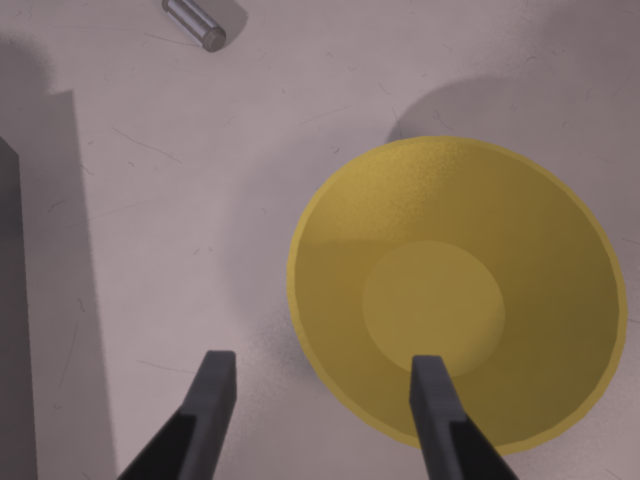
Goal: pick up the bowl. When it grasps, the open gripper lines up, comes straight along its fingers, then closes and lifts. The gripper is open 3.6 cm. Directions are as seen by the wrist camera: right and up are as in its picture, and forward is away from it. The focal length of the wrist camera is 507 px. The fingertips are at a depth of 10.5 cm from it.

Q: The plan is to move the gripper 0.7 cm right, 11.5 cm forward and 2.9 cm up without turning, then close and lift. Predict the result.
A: The fingers miss it, and close on air.
